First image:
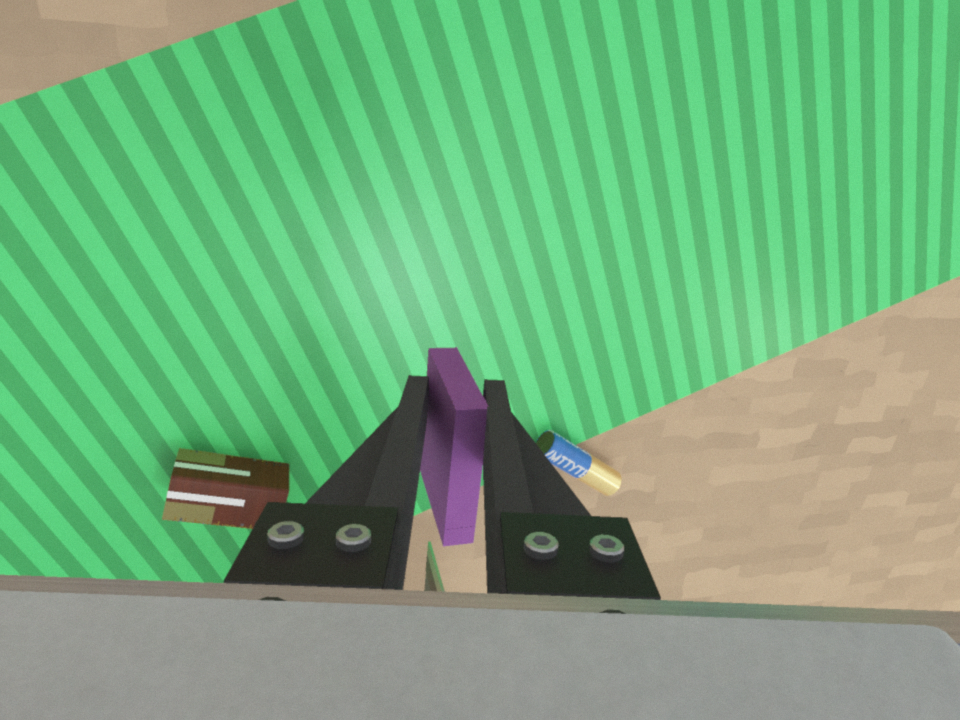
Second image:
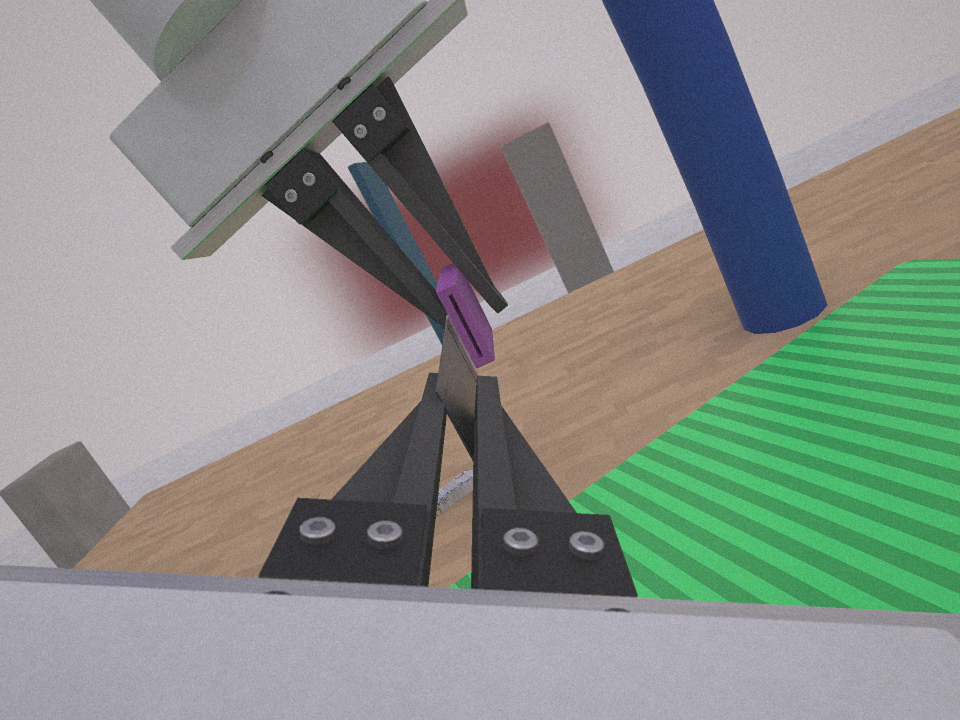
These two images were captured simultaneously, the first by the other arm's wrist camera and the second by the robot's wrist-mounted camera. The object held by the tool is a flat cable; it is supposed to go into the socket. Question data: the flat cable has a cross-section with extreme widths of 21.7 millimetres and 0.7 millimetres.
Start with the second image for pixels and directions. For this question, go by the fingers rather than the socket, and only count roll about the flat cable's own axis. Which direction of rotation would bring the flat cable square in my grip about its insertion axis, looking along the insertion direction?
Clockwise
